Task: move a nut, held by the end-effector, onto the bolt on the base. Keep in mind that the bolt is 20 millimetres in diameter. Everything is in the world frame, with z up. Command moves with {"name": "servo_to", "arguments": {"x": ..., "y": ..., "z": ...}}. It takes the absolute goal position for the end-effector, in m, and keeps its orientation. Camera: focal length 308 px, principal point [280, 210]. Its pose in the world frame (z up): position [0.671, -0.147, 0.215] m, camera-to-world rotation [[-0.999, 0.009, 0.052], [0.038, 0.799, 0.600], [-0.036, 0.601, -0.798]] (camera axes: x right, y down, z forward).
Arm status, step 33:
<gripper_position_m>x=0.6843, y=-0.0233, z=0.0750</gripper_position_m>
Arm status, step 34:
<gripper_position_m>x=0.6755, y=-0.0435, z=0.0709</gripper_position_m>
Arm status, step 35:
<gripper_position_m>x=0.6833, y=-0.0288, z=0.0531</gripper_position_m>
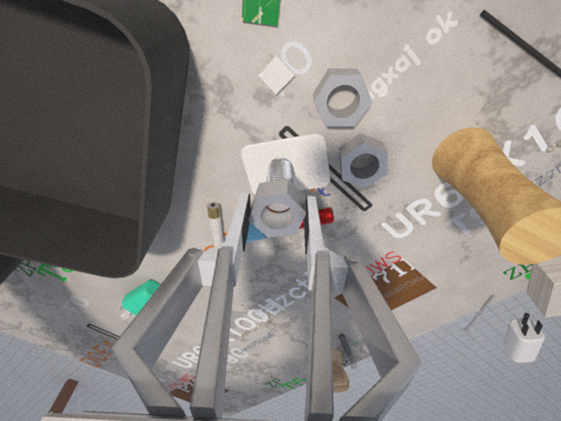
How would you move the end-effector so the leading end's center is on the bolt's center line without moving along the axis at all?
{"name": "servo_to", "arguments": {"x": 0.6832, "y": -0.0288, "z": 0.0531}}
